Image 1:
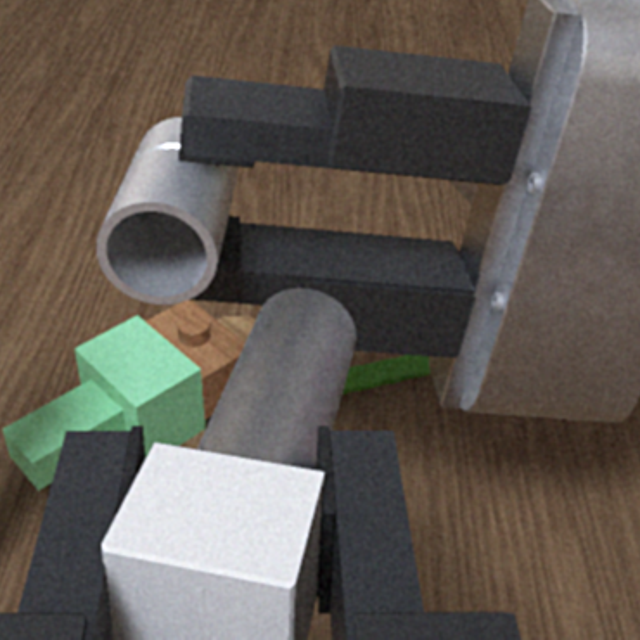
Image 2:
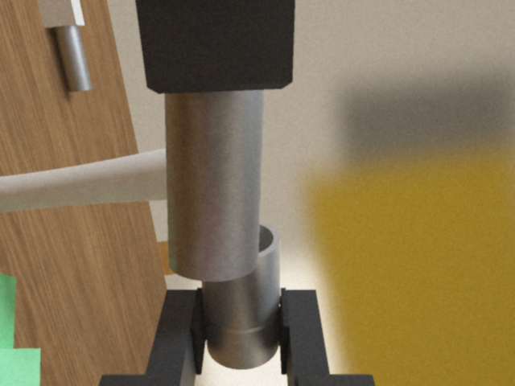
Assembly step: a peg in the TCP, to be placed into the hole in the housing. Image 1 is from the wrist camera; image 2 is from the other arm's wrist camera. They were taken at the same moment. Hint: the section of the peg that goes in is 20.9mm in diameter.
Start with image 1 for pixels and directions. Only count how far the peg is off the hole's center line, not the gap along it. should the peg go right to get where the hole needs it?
no

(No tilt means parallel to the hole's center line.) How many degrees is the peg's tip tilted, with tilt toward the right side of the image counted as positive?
9°

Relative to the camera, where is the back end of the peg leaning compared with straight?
Toward the camera

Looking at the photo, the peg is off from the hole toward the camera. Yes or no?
No
